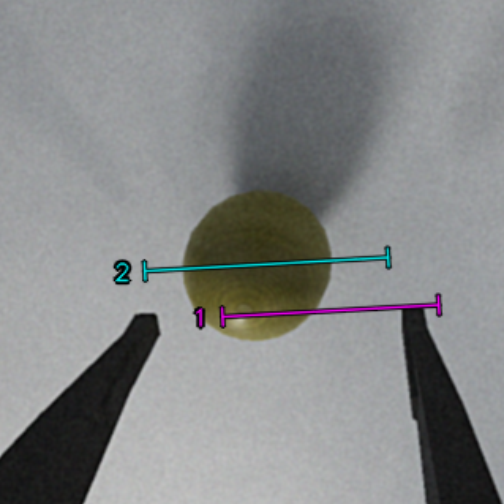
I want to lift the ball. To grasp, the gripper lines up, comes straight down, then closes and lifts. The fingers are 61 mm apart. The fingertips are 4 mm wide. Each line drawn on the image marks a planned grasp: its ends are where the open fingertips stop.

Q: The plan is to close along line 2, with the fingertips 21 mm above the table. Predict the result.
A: It's held firmly, and lifts cleanly.
